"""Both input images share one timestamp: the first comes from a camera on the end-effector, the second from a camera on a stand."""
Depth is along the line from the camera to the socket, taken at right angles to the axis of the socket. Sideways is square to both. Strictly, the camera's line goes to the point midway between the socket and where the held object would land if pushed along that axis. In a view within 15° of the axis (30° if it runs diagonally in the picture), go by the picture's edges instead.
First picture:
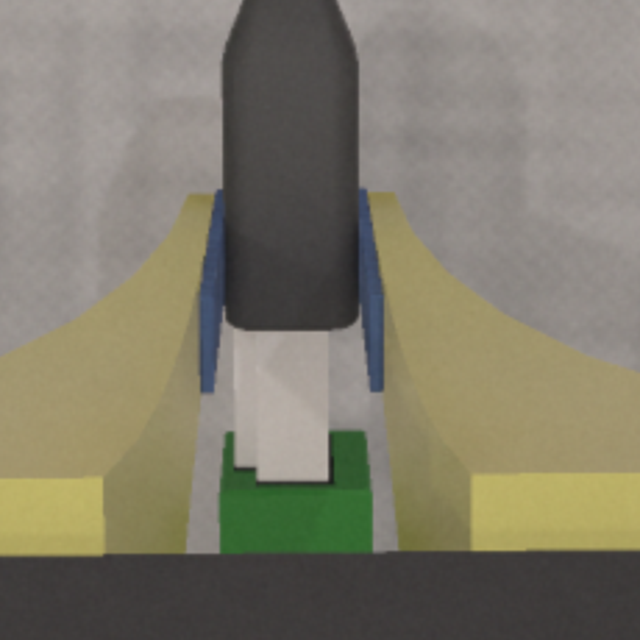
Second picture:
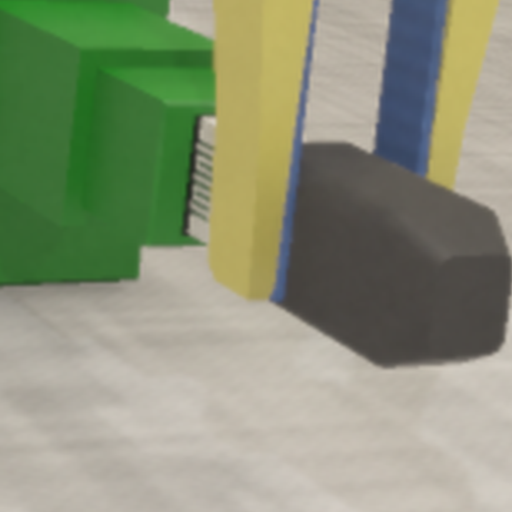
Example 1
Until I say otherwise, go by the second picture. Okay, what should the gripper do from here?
It's lined up and straight, so guide it straight in.
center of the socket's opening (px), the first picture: (295, 459)
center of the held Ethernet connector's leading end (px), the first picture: (293, 457)
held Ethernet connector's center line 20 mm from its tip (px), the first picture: (291, 256)
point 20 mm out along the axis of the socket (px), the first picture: (293, 258)
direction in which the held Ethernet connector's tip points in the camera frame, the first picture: [0.01, 0.99, 0.14]
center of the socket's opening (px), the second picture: (220, 174)
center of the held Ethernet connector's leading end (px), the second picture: (223, 174)
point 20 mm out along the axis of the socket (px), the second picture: (319, 227)
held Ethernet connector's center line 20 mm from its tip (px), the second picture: (322, 227)
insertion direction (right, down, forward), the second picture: [-0.56, -0.16, 0.82]
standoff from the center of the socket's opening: 0.2 mm
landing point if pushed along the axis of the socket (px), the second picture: (222, 174)
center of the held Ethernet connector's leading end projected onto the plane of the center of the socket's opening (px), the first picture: (293, 459)
